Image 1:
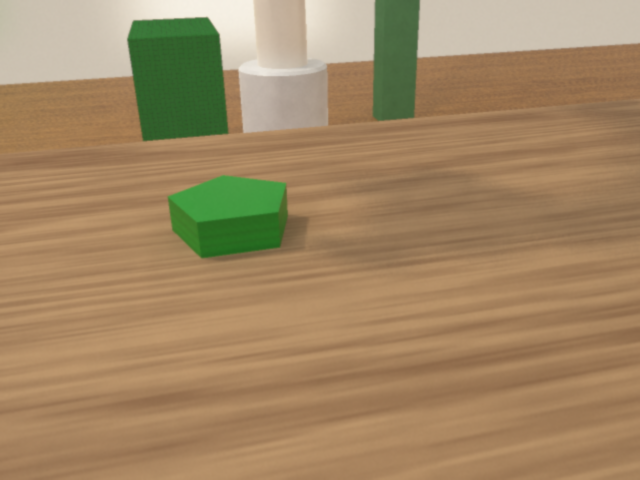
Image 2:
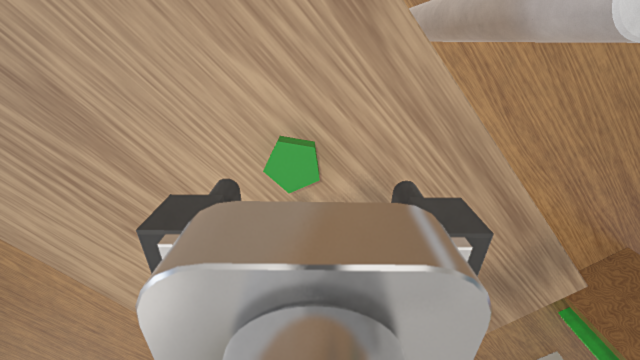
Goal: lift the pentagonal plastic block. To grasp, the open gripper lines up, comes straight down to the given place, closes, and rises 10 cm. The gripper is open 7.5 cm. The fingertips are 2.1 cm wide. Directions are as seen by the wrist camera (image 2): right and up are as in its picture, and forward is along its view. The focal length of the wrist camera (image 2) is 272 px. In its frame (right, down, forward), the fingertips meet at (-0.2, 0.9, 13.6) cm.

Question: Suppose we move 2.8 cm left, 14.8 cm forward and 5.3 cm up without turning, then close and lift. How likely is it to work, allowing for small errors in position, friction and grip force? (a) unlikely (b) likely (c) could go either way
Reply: c

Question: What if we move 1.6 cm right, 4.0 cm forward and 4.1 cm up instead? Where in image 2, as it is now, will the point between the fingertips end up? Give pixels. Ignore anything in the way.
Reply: (341, 129)

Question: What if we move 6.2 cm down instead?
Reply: (316, 322)

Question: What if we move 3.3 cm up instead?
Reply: (316, 131)

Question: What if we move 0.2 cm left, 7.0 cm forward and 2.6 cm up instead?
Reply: (315, 157)
